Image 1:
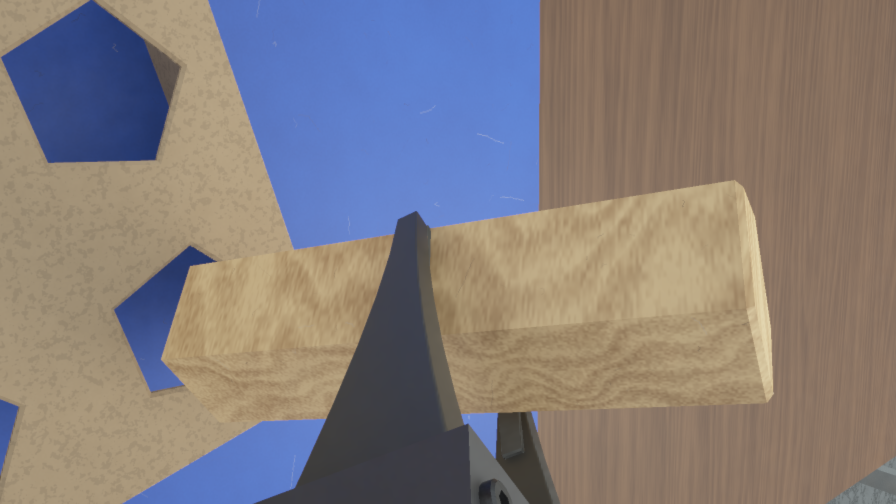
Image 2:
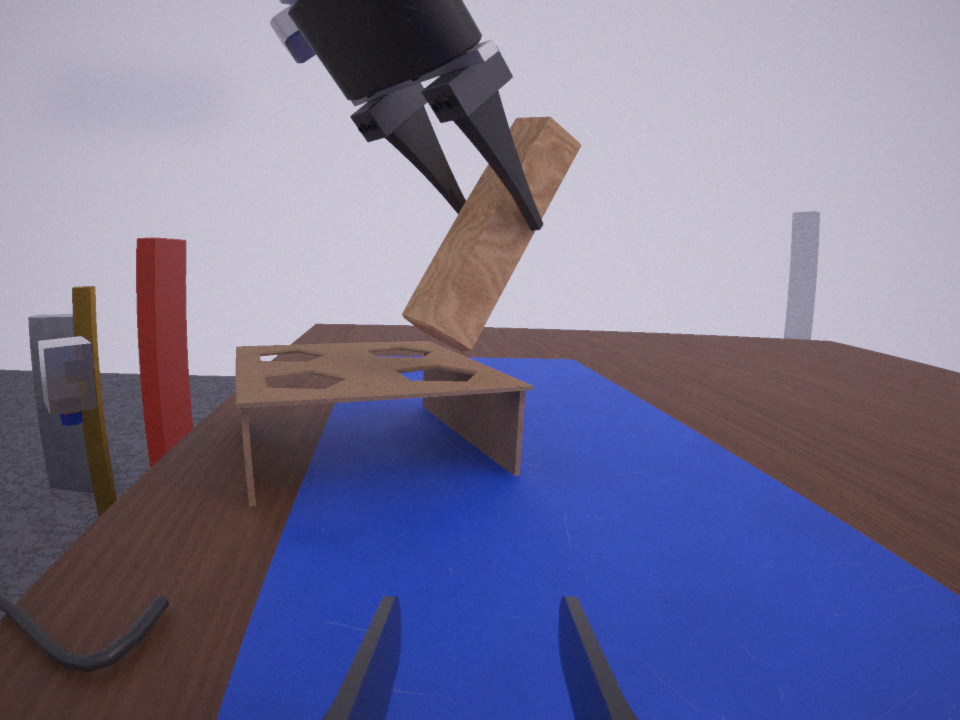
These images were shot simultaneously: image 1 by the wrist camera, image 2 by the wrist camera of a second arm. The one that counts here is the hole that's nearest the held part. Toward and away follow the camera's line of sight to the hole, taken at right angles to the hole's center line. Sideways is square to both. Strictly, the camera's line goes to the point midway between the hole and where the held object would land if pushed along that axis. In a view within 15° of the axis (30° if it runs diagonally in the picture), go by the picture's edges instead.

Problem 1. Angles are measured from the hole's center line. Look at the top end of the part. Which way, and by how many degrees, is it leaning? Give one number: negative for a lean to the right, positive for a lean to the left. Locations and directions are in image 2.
-26°
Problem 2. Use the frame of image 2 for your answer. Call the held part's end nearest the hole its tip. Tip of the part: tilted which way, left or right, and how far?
26° to the left
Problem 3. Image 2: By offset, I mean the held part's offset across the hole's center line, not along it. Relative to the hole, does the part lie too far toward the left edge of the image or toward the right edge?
It lies too far toward the left edge.
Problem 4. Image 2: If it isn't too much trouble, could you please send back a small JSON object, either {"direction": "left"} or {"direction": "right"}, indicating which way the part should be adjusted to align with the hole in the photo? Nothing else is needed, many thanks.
{"direction": "right"}
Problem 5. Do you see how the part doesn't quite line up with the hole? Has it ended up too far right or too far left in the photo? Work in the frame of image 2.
It's ended up too far left.
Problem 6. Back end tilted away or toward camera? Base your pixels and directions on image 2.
away
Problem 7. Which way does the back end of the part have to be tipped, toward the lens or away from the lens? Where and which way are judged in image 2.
Toward the lens
